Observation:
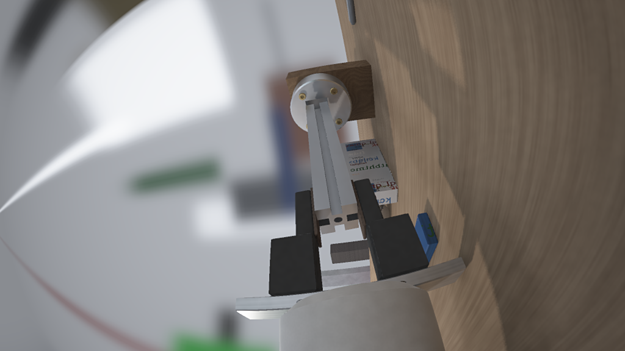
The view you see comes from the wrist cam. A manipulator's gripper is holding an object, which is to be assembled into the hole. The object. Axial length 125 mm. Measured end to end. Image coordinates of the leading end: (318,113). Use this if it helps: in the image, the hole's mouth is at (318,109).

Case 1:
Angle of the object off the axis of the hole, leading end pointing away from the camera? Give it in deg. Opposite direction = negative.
1

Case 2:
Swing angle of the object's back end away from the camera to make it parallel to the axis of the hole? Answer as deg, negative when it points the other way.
1

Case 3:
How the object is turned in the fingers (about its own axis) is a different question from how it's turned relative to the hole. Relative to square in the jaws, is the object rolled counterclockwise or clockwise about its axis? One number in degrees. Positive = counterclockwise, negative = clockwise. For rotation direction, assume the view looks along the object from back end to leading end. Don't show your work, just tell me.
0

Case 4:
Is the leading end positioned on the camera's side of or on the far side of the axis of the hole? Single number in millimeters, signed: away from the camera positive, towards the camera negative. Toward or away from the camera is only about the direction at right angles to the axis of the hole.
-0.1
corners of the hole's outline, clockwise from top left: (305,101), (327,97), (330,116), (309,120)
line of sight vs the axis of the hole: 24 deg
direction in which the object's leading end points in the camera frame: [-0.06, -0.64, 0.76]
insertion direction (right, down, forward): [0.01, -0.65, 0.76]
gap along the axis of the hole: 9.7 mm
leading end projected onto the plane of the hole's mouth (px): (318,108)
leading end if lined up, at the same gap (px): (318,113)
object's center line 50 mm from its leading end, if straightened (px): (319,141)
